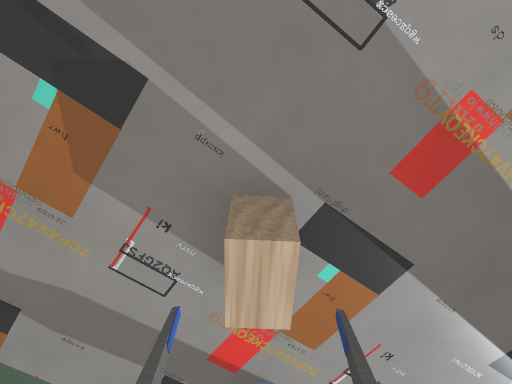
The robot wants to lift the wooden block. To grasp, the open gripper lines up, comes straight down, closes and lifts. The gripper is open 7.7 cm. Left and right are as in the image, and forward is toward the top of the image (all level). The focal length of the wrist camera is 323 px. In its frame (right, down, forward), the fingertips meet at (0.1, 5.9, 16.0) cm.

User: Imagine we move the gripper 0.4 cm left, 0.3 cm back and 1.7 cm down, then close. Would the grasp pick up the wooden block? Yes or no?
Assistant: No
